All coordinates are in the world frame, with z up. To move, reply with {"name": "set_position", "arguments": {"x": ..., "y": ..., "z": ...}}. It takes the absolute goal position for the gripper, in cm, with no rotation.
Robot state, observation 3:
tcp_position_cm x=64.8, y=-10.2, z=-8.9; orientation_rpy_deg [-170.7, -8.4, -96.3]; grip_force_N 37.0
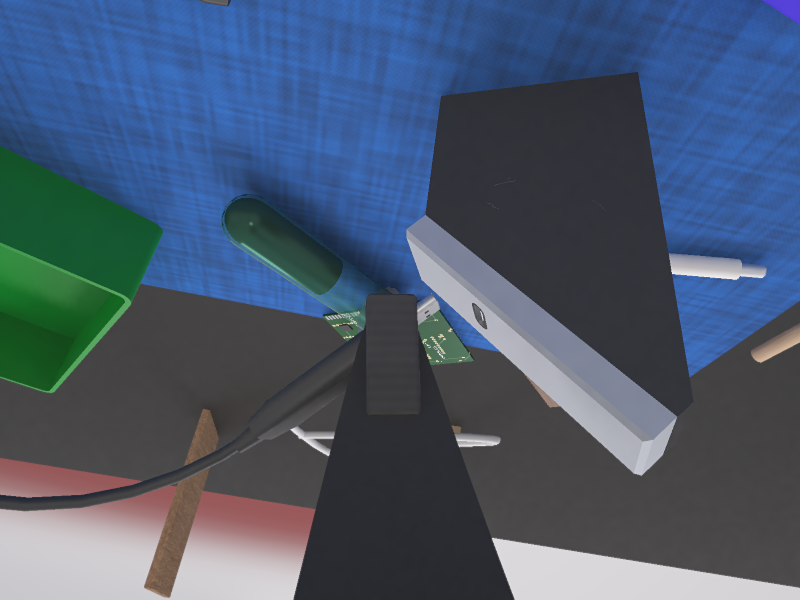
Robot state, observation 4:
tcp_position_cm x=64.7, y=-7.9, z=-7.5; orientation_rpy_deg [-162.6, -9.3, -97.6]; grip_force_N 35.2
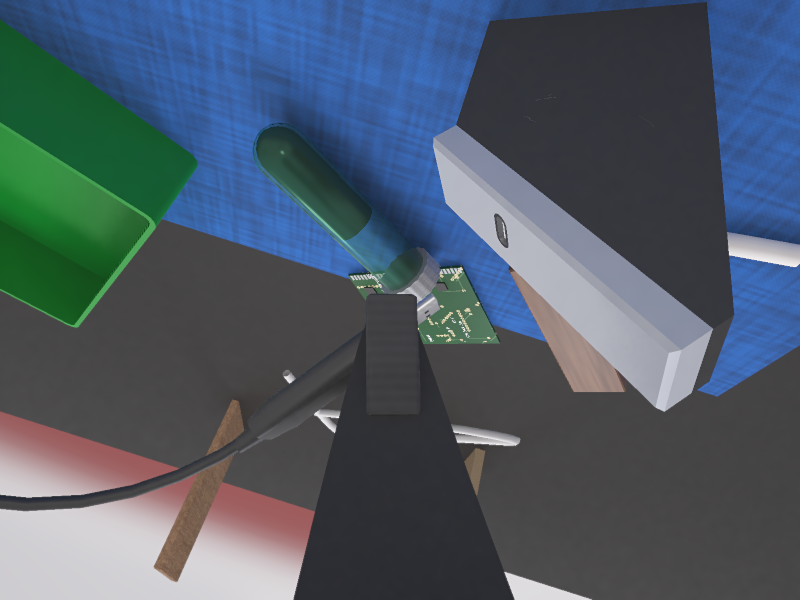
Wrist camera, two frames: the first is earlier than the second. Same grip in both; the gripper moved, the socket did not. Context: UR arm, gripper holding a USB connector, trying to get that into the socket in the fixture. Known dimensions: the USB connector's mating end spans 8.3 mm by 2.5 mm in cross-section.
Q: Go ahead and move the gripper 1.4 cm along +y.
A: {"name": "set_position", "arguments": {"x": 64.7, "y": -6.5, "z": -7.5}}

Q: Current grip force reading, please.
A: 35.2 N
